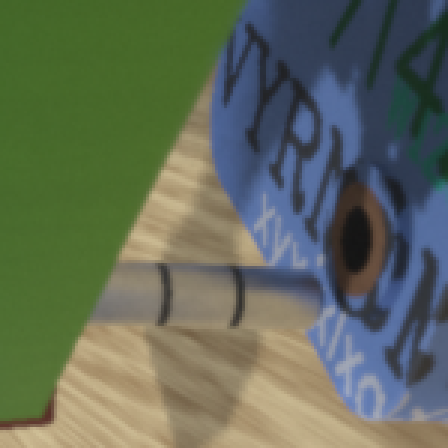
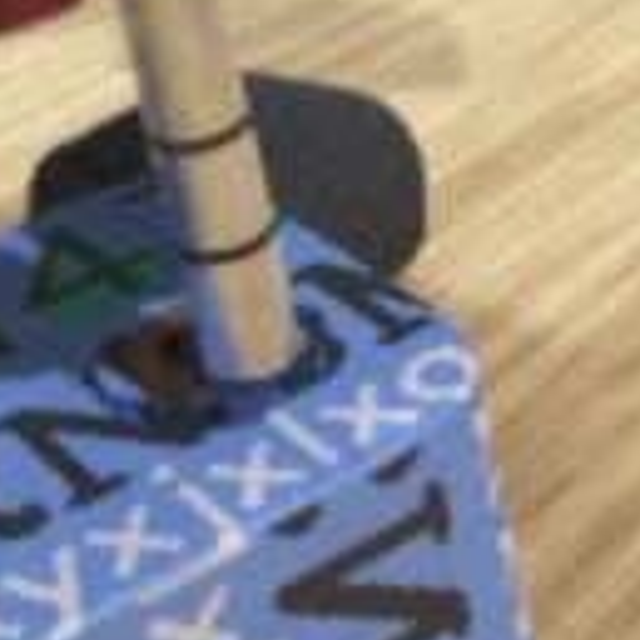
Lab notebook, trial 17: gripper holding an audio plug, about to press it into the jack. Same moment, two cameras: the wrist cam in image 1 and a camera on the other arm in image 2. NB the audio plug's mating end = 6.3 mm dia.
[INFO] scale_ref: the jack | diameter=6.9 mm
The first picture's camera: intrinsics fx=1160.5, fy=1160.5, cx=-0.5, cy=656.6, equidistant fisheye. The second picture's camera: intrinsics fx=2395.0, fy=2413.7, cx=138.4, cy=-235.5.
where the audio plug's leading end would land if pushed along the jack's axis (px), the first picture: (332, 300)
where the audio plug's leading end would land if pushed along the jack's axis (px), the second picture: (261, 391)
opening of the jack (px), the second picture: (209, 340)
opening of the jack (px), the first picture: (357, 240)
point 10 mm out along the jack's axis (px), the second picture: (177, 207)
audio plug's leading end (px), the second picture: (255, 364)
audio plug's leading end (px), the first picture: (314, 299)
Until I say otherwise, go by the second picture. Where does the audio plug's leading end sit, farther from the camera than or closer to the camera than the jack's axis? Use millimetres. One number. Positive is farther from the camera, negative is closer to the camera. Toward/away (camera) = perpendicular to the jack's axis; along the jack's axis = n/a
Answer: -7.7
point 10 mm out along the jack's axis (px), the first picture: (264, 233)
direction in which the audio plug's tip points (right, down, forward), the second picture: [0.22, 0.93, 0.29]
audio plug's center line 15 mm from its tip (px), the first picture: (176, 294)
